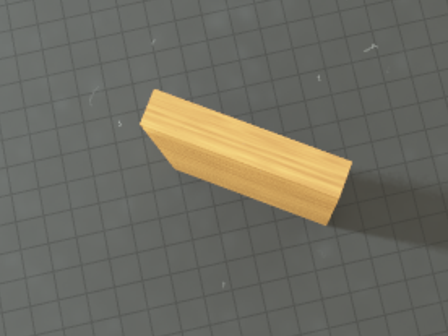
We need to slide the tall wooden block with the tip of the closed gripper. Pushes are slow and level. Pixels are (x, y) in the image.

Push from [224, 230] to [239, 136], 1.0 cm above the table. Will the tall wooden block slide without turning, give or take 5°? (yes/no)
no

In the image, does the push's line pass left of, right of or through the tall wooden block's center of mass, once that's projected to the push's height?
Left of it

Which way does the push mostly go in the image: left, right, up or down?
up
